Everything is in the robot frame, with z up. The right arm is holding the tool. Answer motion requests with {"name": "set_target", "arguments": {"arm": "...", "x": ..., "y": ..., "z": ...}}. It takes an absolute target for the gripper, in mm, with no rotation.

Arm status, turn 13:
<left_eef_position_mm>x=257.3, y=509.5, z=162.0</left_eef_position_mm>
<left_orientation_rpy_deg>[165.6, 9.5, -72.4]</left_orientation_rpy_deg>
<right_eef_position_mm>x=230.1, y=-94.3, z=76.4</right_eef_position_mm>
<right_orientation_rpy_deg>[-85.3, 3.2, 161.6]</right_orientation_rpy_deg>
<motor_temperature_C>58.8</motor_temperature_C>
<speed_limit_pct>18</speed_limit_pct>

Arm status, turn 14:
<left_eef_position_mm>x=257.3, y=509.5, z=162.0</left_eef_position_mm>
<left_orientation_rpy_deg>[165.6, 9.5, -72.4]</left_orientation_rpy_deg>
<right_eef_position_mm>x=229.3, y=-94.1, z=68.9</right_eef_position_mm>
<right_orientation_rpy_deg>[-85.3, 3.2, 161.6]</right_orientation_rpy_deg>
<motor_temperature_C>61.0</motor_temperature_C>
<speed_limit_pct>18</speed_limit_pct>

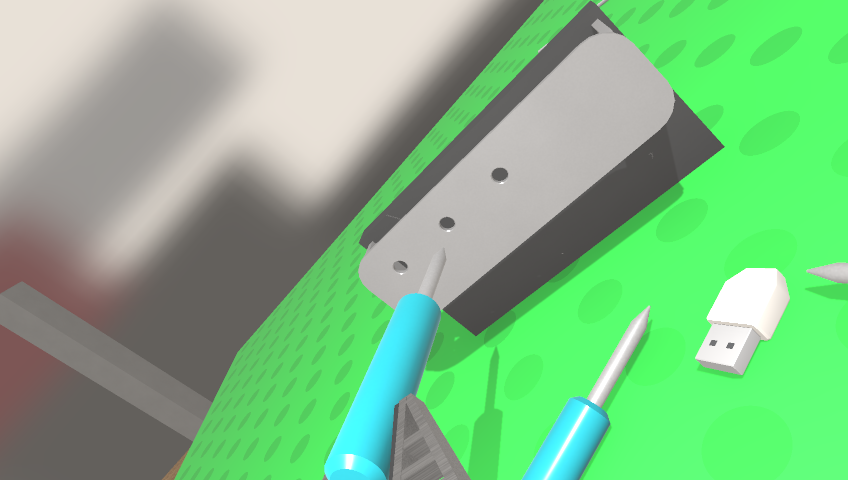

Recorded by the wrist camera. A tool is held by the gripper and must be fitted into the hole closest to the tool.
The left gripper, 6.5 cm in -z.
{"name": "set_target", "arguments": {"arm": "left", "x": 257.3, "y": 509.5, "z": 97.0}}
